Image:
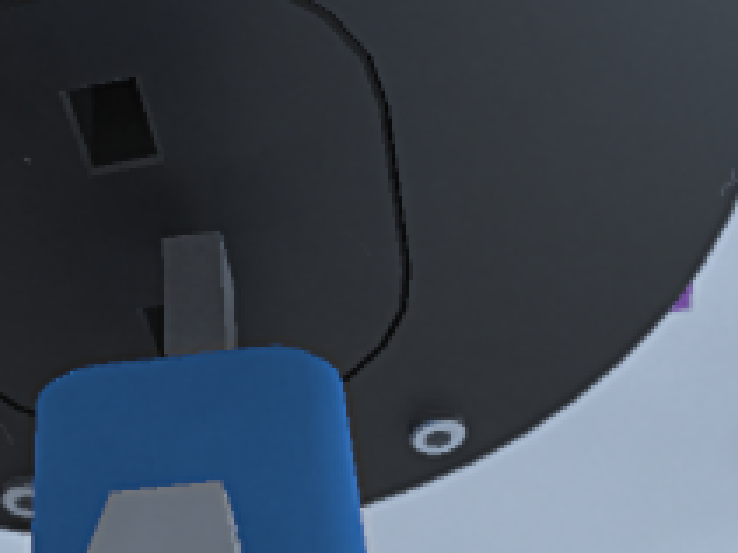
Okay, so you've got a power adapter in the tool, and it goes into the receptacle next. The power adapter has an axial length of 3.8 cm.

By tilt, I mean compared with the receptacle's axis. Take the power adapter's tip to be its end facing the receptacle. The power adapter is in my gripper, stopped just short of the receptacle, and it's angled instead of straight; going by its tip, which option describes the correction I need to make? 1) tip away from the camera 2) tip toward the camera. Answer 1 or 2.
1

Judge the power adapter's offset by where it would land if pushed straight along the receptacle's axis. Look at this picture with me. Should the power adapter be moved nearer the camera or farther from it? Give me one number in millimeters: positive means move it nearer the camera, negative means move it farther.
+9.5 mm

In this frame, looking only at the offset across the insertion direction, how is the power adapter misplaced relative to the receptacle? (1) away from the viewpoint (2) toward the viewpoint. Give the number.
1

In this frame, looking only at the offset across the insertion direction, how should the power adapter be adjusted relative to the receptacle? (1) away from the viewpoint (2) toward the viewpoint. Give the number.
2

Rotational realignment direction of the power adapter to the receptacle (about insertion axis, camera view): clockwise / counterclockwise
counterclockwise

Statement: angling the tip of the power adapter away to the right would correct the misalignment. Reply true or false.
false

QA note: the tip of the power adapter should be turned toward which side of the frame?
Left

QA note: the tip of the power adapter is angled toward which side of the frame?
Right

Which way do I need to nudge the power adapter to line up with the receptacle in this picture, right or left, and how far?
Left, 4.8 mm

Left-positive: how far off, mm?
-4.8 mm
